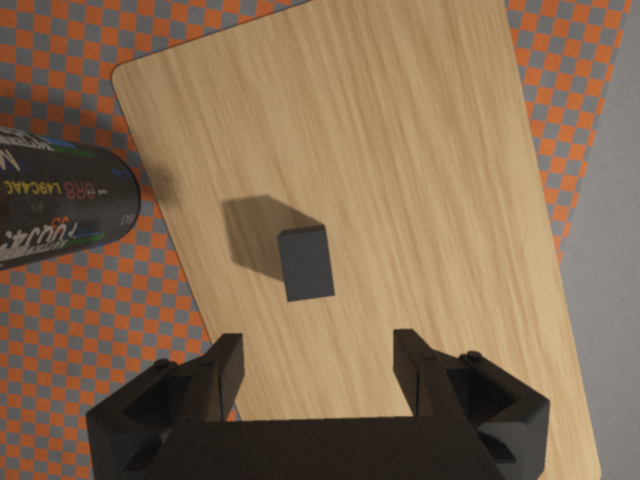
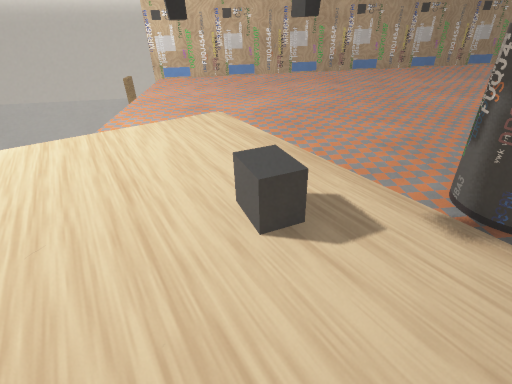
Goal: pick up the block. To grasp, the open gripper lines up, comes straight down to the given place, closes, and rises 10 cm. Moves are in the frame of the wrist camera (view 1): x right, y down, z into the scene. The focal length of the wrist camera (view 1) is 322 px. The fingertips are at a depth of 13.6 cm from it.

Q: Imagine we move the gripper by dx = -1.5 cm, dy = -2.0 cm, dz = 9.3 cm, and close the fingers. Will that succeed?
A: Yes.

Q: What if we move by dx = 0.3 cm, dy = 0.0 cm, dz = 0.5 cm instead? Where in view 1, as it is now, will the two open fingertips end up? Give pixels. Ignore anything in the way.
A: (253, 350) and (396, 346)

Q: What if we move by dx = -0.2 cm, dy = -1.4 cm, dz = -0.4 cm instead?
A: (236, 325) and (390, 321)

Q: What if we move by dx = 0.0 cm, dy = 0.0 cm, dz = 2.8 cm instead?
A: (256, 335) and (380, 331)

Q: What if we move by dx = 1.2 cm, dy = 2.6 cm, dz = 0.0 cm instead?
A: (273, 415) and (422, 411)
